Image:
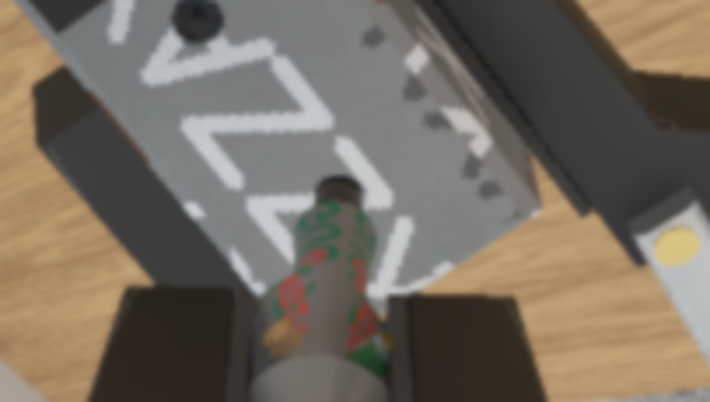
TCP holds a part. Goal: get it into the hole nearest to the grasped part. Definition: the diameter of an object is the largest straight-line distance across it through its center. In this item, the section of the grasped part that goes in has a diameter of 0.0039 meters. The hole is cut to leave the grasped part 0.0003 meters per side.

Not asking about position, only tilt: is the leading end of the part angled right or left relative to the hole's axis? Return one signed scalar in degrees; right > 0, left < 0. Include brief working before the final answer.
Leading end at (337,200)
20 mm back along its center line: (327,324)
If it were straight, that would be at (339,314)
The difference has a component of 11.9 px left
At about 13.74 px/mm, that's 11.9 / 13.74 = 0.9 mm
Its back end leans asin(0.9 / 20) = 3° that way, so its leading end points right
=> 3
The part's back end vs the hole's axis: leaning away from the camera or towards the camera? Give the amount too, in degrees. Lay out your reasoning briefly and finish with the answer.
Leading end at (337,200)
20 mm back along its center line: (327,324)
If it were straight, that would be at (339,314)
The difference has a component of 10.6 px away from the camera
At about 12.2 px/mm, that's 10.6 / 12.2 = 0.9 mm
Its back end leans asin(0.9 / 20) = 3° that way, so its leading end points towards the camera
=> away, 3 deg
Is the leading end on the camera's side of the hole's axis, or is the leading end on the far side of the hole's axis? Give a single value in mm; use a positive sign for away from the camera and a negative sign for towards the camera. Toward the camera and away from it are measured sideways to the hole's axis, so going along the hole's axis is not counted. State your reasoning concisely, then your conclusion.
Leading end at (337,200), hole at (339,198)
Gap along the axis ≈ 11.8 mm
Pushed straight in, it lands at (337,145)
Its miss has a component of 53.7 px towards the camera
Scale that way ≈ 10.54 px/mm
Offset = 53.7 / 10.54 = 5.1 mm
=> -5.1
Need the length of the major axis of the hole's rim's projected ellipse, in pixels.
51 px
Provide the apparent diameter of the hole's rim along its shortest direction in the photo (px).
46 px
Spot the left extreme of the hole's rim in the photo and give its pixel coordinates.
(313,198)
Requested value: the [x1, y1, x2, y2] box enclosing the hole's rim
[313, 175, 364, 221]
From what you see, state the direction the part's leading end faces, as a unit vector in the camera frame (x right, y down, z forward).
[0.06, -0.44, 0.90]
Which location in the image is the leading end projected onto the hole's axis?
(339,257)
